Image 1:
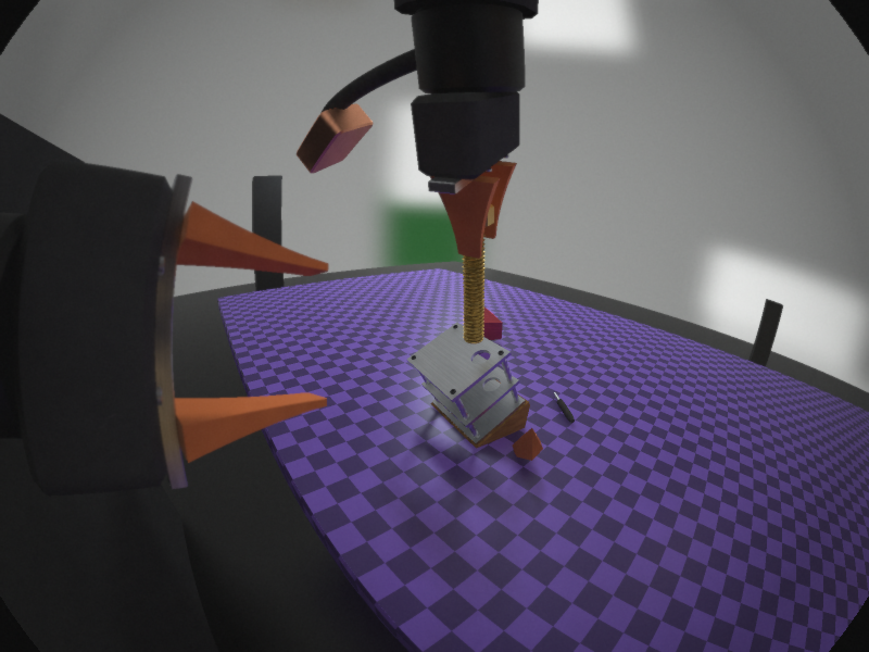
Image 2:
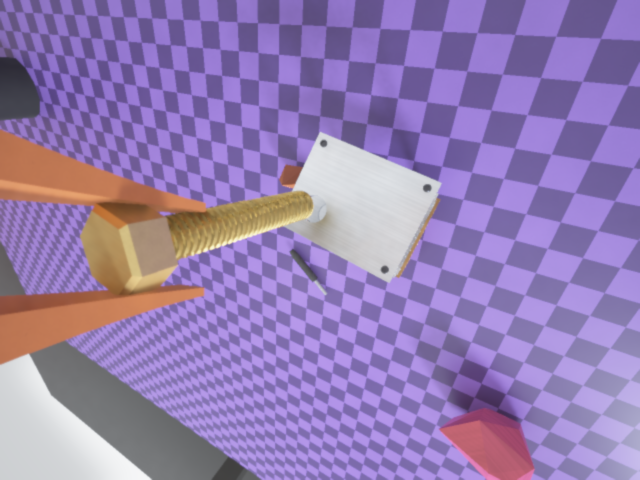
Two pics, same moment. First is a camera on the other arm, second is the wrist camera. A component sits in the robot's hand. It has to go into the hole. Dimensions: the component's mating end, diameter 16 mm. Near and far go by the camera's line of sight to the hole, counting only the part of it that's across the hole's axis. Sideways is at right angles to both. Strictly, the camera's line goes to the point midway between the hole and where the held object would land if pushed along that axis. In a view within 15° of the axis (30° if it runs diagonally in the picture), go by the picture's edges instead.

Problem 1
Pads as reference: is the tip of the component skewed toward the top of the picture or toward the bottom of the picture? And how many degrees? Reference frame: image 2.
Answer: 15° up

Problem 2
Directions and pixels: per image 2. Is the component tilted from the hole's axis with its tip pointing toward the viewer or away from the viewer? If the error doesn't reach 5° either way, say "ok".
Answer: toward

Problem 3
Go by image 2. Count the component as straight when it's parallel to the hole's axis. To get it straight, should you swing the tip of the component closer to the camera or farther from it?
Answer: farther

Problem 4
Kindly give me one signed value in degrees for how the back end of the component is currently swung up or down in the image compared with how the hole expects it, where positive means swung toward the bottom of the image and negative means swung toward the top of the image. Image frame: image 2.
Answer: +19°

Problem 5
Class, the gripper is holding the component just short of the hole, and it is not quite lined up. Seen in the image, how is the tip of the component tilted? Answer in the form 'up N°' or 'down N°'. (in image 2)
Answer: up 19°
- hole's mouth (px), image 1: [480, 356]
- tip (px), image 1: [473, 339]
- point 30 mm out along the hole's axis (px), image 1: [469, 328]
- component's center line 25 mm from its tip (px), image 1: [473, 310]
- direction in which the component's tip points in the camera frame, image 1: [0.05, 0.88, 0.47]
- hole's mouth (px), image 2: [313, 208]
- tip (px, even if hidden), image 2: [302, 204]
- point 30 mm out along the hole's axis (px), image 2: [294, 201]
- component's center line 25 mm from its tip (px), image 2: [273, 211]
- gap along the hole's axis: 19.3 mm
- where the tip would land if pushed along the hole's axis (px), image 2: [313, 208]
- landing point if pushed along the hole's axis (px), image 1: [480, 356]
